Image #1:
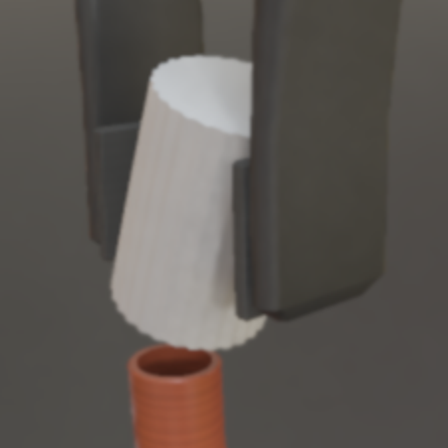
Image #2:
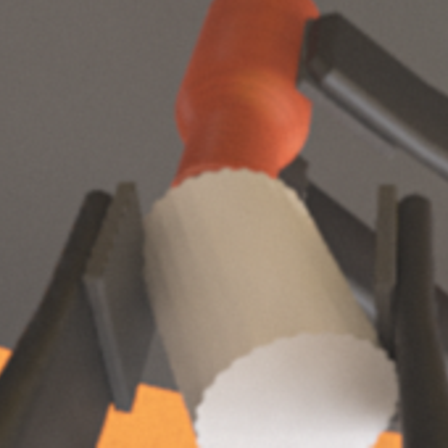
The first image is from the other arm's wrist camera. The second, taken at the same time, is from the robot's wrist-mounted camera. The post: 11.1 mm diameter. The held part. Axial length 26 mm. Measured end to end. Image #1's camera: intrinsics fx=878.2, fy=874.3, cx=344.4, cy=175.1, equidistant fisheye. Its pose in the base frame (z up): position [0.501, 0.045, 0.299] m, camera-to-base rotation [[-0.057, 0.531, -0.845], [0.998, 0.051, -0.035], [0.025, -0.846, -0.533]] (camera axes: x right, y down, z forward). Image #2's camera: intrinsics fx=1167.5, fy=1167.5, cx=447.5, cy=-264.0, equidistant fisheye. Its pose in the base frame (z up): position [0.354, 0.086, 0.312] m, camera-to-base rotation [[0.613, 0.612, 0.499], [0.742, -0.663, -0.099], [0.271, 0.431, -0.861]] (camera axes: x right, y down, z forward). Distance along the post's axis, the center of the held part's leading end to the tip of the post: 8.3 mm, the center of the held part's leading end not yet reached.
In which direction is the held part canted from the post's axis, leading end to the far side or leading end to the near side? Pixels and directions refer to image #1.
far side
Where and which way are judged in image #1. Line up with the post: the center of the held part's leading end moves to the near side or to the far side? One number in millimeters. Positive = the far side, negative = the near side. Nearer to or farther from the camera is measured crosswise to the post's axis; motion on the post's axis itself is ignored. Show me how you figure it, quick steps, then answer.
Image #1: leading end at (189, 297), post at (174, 360)
Image #2: leading end at (223, 242), post at (219, 206)
Let g be the gap along the axis, d the offset away from image #1's camera, and s the offset to the right in image #1
s ≈ 2.2 mm
In image #1 it looks 7.2 mm out along the axis: 0.91 g + 0.42 d = 7.2
In image #2 it looks 1.3 mm across the axis (right is positive): -0.95 d + 0.31 s = 1.3
Solving: g = 8.2 mm, d = -0.7 mm
Answer: 0.7
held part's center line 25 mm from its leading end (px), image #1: (237, 104)
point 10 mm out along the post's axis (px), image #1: (169, 281)
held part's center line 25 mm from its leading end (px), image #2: (295, 403)
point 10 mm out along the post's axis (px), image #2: (205, 262)
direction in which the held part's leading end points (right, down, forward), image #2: [-0.40, -0.20, 0.90]
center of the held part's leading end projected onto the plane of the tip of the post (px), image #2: (234, 196)
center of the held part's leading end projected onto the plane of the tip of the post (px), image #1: (192, 362)
